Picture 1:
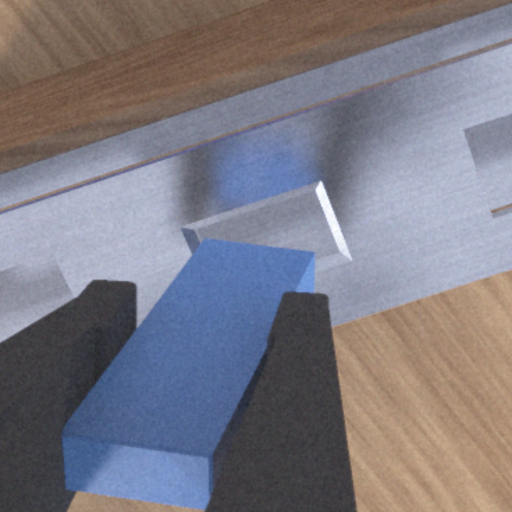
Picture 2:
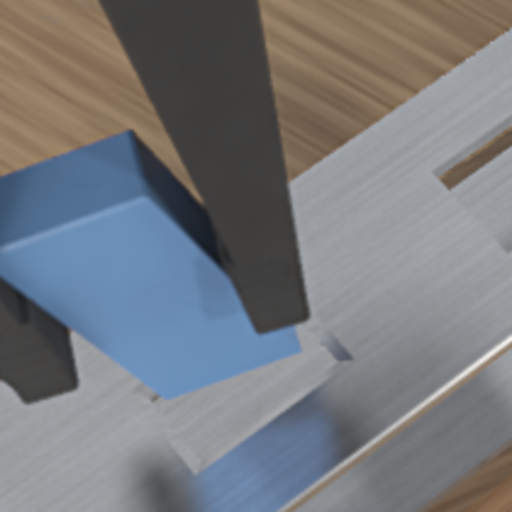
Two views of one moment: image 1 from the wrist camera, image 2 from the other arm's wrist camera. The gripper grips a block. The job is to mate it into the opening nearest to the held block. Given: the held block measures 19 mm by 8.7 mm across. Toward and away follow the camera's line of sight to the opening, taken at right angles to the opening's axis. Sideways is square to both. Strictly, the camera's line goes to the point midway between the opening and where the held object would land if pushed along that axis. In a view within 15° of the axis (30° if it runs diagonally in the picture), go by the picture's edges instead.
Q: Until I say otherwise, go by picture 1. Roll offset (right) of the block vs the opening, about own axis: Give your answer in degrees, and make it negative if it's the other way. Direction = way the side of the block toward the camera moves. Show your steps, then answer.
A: Across its leading end, its midline runs from (208, 260) to (312, 273)
Matched to the opening, that would run from (212, 278) to (309, 254)
So it's rolled about 23° right
Final answer: 23

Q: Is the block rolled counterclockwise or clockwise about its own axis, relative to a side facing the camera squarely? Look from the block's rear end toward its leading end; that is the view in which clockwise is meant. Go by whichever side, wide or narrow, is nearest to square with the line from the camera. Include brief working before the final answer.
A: Across its leading end, its midline runs from (208, 260) to (312, 273)
Square to the camera, that would run from (213, 239) to (306, 293)
So it's rolled about 26° counterclockwise
Final answer: counterclockwise

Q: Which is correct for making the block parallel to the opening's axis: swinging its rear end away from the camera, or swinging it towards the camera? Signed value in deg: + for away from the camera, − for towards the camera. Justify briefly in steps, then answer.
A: Leading end at (260, 266)
50 mm back along its center line: (144, 459)
If it were straight, that would be at (210, 437)
The difference has a component of 40.6 px away from the camera
At about 7.02 px/mm, that's 40.6 / 7.02 = 5.8 mm
Its rear end leans asin(5.8 / 50) = 7° that way, so its leading end points towards the camera
Final answer: -7

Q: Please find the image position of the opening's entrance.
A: (266, 243)

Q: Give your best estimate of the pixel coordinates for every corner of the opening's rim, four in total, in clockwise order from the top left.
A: (193, 232), (315, 192), (339, 254), (220, 293)

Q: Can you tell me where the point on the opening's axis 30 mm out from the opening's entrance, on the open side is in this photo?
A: (243, 323)

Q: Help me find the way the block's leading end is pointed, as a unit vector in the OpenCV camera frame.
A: [0.12, -0.35, 0.93]

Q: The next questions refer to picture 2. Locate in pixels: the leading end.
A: (227, 347)

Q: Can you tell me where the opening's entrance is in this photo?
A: (241, 375)

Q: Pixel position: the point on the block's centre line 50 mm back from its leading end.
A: (65, 202)

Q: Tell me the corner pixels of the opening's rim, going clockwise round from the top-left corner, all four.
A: (146, 393), (282, 296), (336, 358), (199, 458)

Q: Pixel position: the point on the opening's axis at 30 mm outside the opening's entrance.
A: (192, 273)

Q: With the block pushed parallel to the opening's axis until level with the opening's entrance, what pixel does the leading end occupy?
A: (241, 376)

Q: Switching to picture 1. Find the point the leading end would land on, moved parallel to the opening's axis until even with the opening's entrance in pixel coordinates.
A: (266, 244)

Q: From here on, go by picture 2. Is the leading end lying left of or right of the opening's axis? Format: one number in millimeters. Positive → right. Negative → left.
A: -0.1
